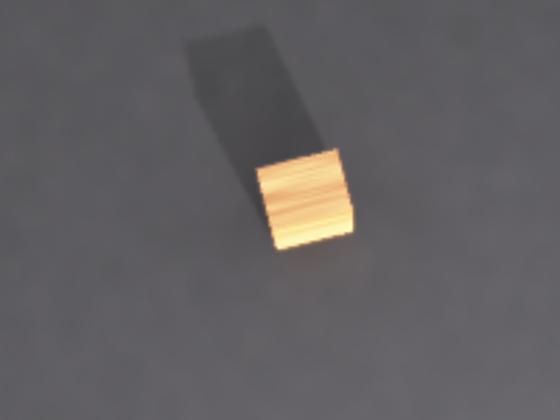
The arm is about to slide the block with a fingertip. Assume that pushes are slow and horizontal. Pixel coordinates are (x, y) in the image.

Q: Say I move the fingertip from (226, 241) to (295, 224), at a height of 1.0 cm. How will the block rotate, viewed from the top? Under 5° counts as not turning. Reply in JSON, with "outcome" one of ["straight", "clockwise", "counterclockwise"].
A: {"outcome": "counterclockwise"}
